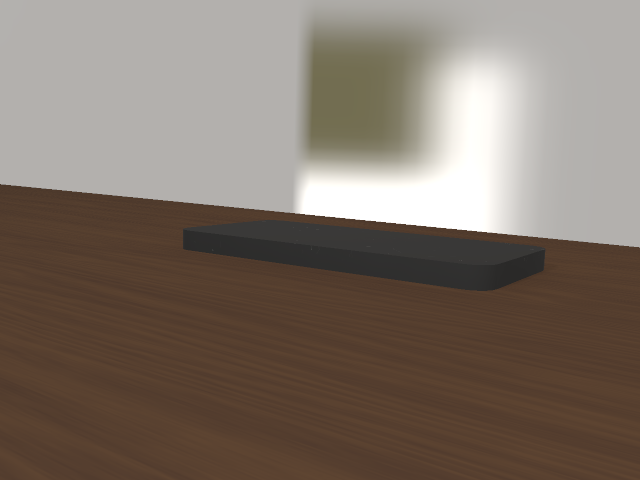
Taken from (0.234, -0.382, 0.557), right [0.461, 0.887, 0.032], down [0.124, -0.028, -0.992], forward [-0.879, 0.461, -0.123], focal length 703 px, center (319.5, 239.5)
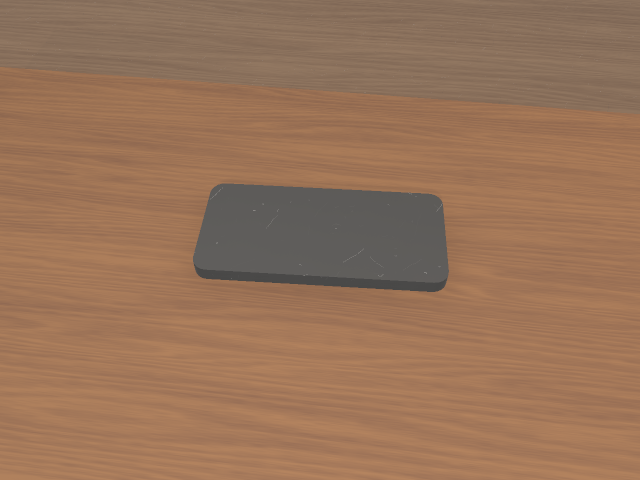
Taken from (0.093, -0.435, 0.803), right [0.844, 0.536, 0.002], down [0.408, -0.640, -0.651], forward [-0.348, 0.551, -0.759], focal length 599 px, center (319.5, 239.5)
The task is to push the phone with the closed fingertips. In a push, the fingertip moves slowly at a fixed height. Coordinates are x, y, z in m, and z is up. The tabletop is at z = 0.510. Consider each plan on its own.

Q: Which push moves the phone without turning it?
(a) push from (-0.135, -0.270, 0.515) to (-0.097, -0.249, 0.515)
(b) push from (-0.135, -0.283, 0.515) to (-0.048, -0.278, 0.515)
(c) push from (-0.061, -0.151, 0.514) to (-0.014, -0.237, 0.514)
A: (a)
